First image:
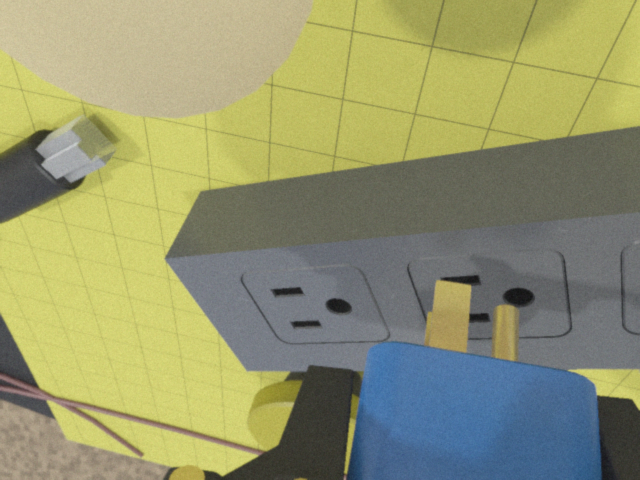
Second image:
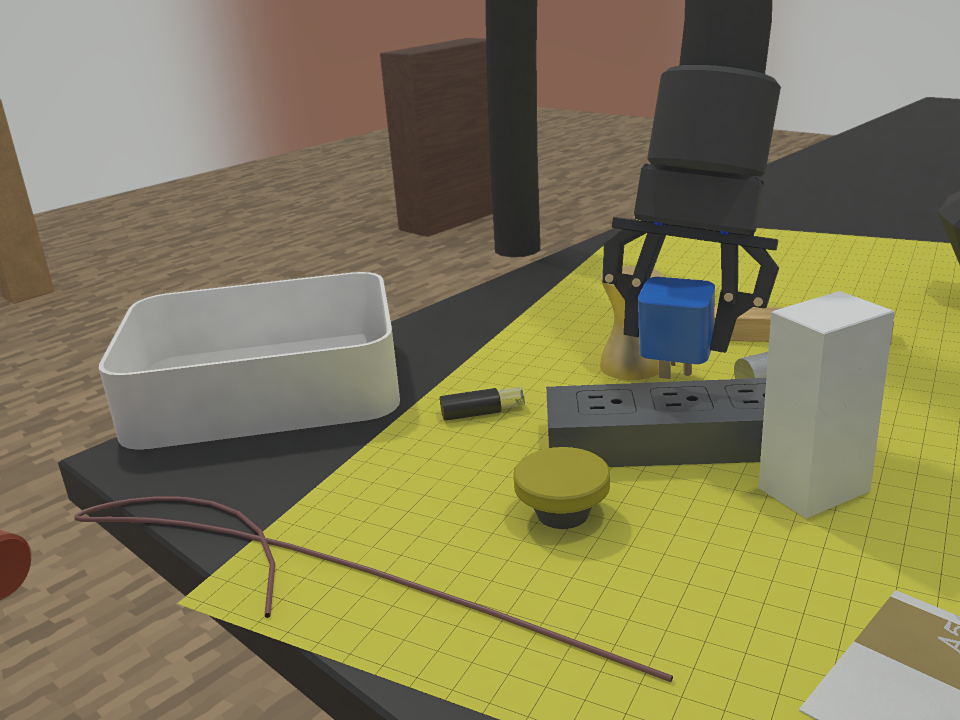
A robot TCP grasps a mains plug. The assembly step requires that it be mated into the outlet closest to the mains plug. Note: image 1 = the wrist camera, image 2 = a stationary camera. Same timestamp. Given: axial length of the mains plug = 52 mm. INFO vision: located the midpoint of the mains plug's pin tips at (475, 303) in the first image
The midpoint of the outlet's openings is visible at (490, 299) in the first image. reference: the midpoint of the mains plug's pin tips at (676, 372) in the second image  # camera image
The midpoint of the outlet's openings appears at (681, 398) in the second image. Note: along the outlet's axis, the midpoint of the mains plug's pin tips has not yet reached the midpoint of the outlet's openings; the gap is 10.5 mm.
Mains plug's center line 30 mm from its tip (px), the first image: (464, 462)
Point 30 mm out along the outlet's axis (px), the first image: (487, 427)
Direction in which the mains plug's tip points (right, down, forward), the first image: [0.20, -0.81, 0.55]
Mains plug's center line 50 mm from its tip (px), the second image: (676, 295)
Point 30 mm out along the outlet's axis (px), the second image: (682, 349)
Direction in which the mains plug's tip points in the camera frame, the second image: [0.12, 0.82, 0.56]
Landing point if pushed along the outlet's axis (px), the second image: (676, 389)
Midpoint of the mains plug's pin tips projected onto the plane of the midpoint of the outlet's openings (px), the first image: (476, 264)
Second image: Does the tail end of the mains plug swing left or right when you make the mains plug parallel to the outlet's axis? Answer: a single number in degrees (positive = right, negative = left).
1
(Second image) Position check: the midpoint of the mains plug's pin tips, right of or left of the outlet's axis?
Left
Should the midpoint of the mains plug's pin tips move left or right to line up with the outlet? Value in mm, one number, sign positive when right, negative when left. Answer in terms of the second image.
2.8
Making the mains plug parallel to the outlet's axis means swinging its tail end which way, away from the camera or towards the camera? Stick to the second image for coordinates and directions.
Away
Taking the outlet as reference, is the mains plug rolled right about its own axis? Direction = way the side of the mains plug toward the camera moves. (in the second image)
No
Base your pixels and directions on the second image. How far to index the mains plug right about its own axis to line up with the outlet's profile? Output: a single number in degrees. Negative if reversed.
20
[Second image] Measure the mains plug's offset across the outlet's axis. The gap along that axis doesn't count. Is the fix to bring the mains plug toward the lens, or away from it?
Toward the lens, 11.0 mm.
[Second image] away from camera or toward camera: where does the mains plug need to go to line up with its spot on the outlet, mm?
toward camera, 11.0 mm
